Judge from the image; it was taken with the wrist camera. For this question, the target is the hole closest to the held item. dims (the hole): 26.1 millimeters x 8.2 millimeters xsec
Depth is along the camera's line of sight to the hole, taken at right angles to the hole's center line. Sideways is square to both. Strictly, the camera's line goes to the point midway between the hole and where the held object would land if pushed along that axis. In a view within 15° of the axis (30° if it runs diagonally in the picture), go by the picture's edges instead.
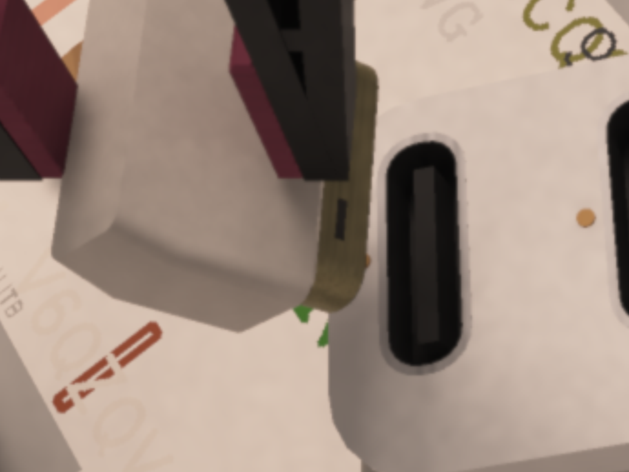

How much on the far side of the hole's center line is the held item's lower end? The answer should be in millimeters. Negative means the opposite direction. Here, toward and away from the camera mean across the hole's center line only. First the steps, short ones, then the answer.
Bottom at [350, 187], hole at [423, 250]
Gap along the axis ≈ 18.9 mm
Pushed straight in, it lands at [423, 262]
Its miss has a component of 9.7 px towards the camera
Scale that way ≈ 8.04 px/mm
Offset = 9.7 / 8.04 = 1.2 mm
=> -1.2

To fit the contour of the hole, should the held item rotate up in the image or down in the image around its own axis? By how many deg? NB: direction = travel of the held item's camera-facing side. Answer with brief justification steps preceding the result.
Across its bottom, its midline runs from [340, 311] to [359, 71]
Matched to the hole, that would run from [348, 307] to [352, 75]
So it's rolled about 5° down in the image
=> 5 degrees up

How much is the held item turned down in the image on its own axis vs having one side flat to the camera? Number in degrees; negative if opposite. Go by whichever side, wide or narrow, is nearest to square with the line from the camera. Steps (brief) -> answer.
Across its bottom, its midline runs from [340, 311] to [359, 71]
Square to the camera, that would run from [304, 312] to [395, 63]
So it's rolled about 29° up in the image
=> -29

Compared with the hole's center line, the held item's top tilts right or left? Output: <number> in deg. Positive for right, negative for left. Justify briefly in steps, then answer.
Bottom at [350, 187]
20 mm back along its center line: [162, 120]
If it were straight, that would be at [254, 89]
The difference has a component of 90.1 px left
At about 11.61 px/mm, that's 90.1 / 11.61 = 7.8 mm
Its top leans asin(7.8 / 20) = 23° that way, so its bottom points right
=> -23
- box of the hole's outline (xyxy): [385, 141, 462, 366]
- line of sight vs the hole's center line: 33 degrees
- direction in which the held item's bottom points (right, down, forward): [0.71, 0.29, 0.64]
